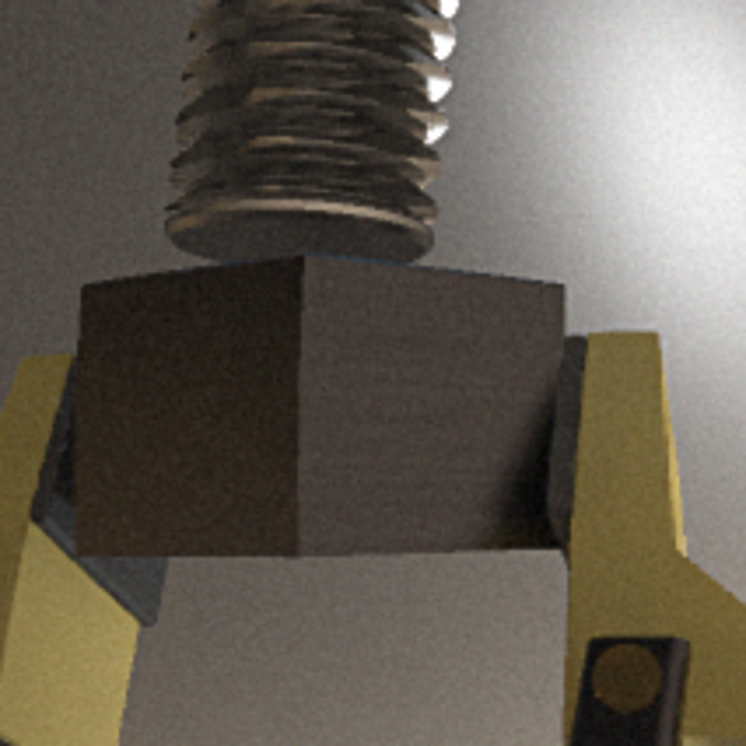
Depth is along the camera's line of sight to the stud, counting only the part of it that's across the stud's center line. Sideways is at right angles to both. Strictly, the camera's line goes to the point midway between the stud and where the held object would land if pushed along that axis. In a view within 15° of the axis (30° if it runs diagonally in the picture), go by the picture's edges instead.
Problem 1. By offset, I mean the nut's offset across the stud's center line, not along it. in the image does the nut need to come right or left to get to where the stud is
left
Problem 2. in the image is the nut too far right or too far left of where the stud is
too far right
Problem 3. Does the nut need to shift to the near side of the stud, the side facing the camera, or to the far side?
near
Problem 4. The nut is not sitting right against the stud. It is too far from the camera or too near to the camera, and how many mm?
Too far from the camera, by 2.6 mm.
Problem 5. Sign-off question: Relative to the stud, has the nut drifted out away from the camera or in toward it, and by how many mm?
Out away from the camera, 2.6 mm
